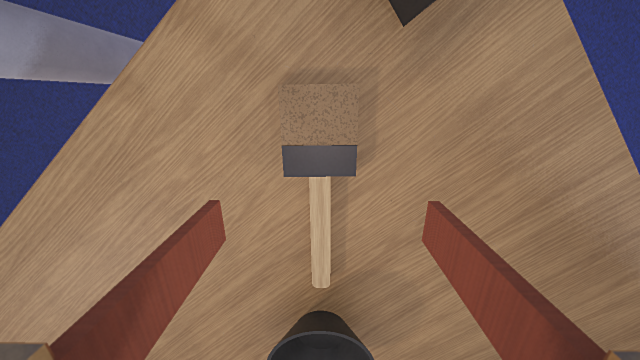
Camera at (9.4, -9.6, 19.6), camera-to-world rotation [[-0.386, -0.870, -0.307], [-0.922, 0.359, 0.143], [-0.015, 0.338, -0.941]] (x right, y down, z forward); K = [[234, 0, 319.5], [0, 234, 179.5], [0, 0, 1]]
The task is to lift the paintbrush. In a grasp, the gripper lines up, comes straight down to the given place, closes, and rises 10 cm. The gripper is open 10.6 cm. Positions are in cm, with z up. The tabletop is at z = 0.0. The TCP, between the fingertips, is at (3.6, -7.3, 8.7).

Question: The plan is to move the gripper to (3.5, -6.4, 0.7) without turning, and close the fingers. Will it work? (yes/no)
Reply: yes
